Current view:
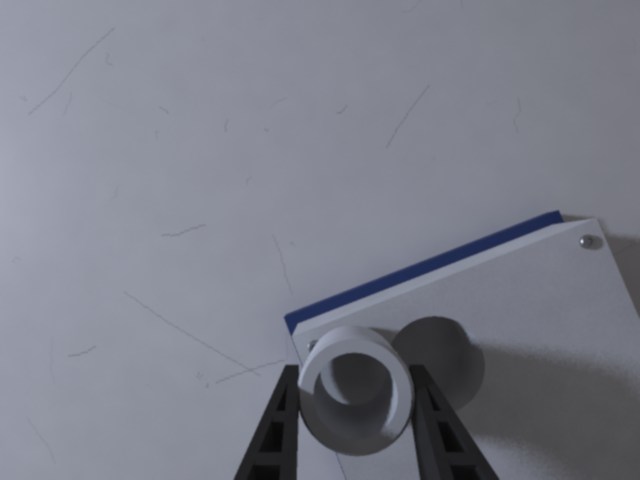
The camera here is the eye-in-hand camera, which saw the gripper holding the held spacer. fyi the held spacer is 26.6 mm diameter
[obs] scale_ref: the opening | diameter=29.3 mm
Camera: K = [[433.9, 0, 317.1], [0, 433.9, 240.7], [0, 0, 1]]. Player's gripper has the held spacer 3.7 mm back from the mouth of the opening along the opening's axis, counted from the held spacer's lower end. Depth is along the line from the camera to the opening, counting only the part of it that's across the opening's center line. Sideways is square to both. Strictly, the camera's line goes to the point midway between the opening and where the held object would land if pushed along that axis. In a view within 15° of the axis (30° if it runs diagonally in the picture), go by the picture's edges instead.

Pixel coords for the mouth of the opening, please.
(435, 365)

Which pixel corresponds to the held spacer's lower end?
(352, 371)

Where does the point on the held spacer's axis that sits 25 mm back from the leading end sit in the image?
(354, 391)

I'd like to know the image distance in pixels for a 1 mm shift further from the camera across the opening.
3.4

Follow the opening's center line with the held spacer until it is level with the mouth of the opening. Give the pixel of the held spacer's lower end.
(352, 368)

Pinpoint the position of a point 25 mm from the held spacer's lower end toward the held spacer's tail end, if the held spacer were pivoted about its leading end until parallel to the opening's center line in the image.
(358, 399)

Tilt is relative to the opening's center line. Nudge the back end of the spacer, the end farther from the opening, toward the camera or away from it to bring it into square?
Away from it

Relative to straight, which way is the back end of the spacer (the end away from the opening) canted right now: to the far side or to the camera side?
Camera side

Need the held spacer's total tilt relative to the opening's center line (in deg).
5 degrees
